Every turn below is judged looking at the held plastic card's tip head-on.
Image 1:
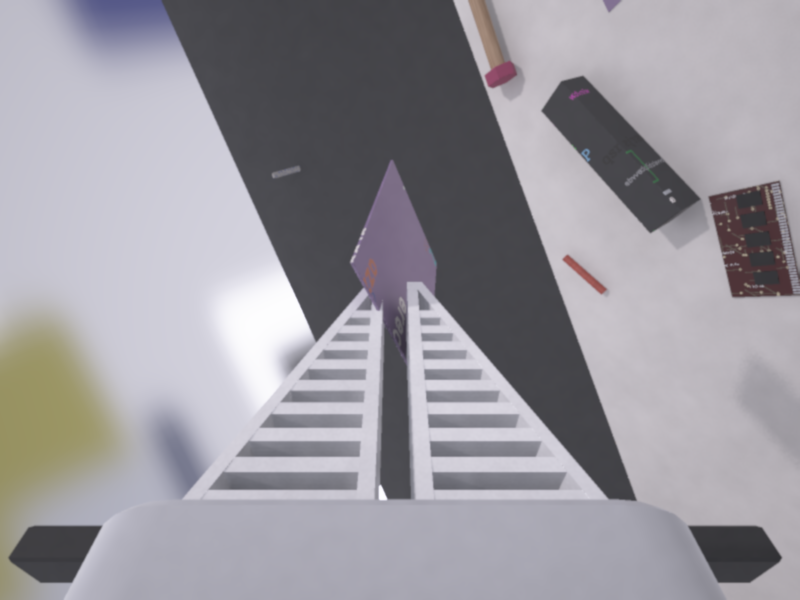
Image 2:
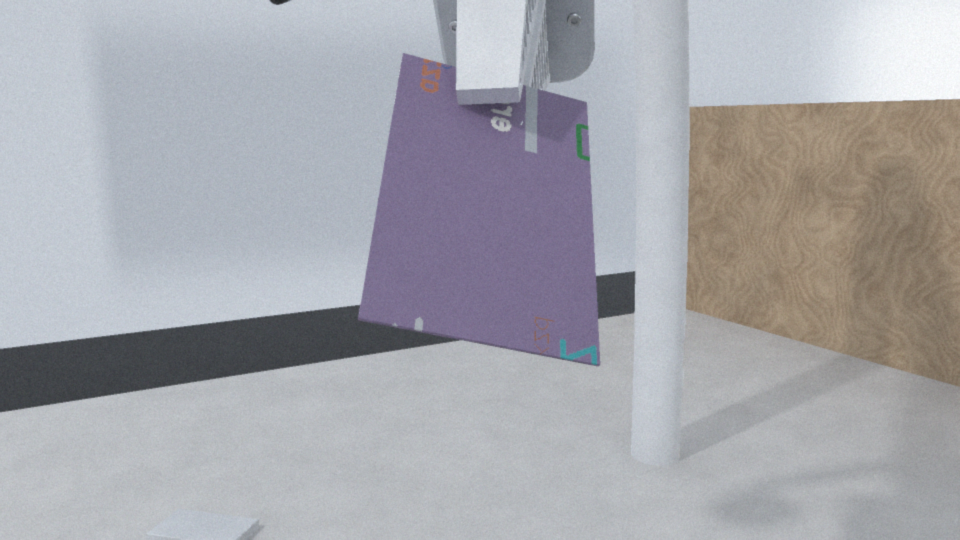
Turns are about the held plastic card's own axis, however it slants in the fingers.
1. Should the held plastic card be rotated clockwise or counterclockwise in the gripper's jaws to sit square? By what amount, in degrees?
counterclockwise, 24°
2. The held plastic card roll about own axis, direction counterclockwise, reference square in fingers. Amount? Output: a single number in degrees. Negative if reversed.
-24
